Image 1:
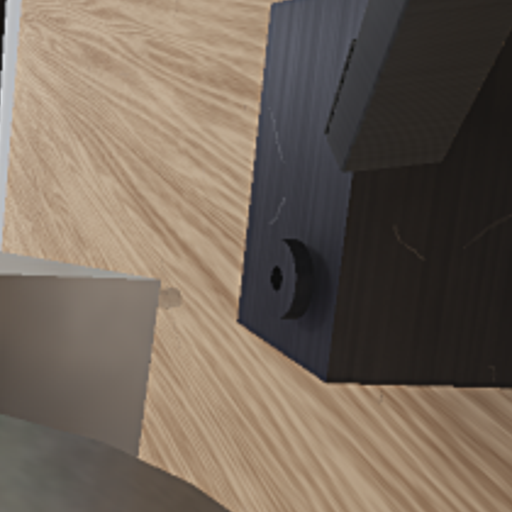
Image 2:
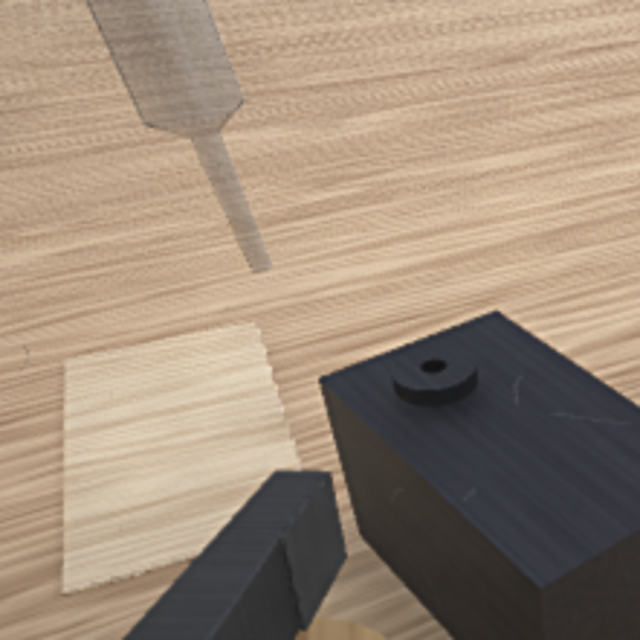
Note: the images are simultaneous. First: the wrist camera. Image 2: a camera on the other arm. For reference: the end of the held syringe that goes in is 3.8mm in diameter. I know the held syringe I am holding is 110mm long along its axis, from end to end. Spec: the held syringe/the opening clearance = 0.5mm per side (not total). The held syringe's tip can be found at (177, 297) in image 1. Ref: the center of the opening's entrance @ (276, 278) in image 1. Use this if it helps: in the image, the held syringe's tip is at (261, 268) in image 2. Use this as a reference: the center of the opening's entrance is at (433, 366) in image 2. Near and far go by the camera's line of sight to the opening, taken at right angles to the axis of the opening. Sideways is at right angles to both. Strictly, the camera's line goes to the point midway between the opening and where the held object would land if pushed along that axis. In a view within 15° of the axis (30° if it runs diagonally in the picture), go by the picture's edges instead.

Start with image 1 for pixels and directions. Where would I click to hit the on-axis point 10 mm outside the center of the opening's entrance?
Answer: (224, 276)

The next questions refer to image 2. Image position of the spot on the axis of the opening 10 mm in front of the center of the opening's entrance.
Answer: (425, 316)

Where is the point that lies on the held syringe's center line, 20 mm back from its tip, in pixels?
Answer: (200, 124)

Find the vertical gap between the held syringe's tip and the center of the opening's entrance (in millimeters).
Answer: 27.4

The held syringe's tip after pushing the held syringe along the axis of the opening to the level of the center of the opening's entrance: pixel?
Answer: (306, 423)

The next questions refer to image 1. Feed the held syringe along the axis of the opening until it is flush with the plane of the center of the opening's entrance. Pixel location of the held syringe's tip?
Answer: (346, 303)

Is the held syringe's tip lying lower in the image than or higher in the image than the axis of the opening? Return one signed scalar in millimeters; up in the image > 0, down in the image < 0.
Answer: -3.8

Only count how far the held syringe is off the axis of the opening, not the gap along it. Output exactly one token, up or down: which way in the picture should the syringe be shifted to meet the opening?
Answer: up

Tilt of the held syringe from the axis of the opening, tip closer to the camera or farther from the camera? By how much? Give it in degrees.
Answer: Can't tell exactly from this view: probably between 4° closer and 25° farther. A closer look or another angle would help.

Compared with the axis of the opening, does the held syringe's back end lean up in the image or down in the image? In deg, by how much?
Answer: Unclear from this view: probably between 15° up and 15° down. I'd look again from closer, or from another side.

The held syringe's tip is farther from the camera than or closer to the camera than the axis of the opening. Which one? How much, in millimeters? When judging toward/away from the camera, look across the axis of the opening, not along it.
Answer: 24.4 mm closer

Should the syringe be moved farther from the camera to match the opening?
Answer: Yes
